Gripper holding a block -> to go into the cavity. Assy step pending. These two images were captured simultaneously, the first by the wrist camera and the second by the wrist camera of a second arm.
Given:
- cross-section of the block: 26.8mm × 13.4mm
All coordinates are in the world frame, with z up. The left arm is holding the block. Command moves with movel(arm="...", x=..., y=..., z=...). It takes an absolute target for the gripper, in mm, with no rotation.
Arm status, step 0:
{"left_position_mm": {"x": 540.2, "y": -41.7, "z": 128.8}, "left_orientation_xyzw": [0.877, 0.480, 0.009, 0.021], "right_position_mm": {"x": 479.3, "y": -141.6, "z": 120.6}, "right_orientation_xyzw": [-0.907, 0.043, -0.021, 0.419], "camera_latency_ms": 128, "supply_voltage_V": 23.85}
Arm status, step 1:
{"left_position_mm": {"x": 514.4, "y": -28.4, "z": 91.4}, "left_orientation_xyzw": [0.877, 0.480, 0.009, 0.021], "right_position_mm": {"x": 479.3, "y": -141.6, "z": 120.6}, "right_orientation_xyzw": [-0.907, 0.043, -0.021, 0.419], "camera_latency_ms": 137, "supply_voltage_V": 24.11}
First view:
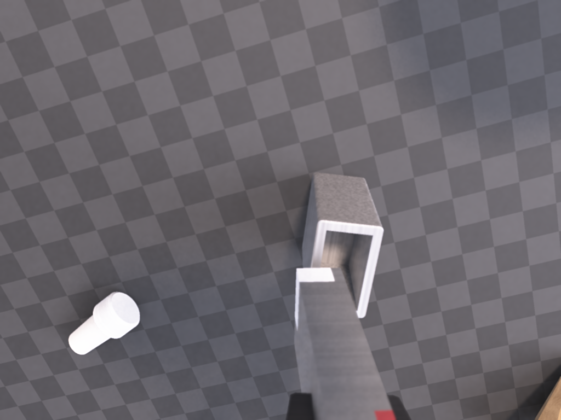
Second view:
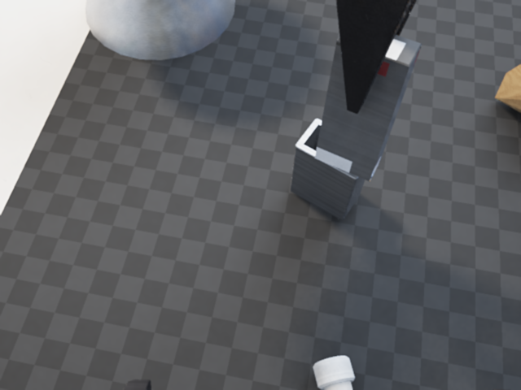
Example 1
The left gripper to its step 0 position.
movel(arm="left", x=540.2, y=-41.7, z=128.8)
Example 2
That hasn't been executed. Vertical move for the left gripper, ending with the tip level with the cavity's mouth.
movel(arm="left", x=514.4, y=-28.4, z=85.1)
